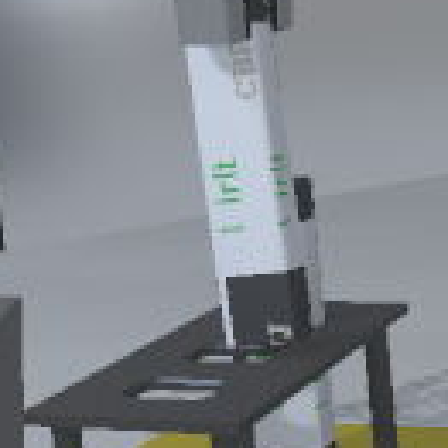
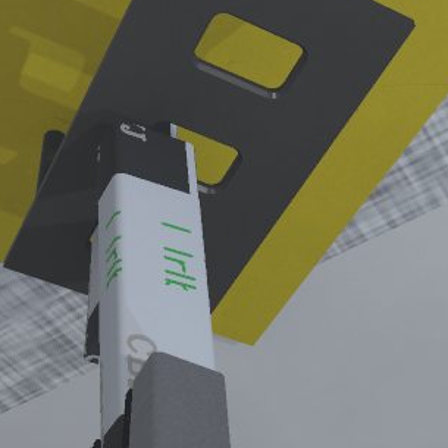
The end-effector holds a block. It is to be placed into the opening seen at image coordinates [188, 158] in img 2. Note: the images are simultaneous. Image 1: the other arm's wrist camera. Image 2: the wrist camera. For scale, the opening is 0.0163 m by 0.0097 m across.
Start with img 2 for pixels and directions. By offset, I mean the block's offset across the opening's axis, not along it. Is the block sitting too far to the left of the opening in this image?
Yes
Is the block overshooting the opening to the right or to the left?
left
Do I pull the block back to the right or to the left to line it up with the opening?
right
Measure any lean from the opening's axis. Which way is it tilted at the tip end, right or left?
left
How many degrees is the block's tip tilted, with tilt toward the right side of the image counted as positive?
-3°
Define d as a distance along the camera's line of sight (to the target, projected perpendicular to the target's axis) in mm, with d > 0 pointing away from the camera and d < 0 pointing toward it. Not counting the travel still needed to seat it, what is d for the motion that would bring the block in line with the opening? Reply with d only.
3.7
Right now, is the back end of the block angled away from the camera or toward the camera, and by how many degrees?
Away from the camera, 6 degrees
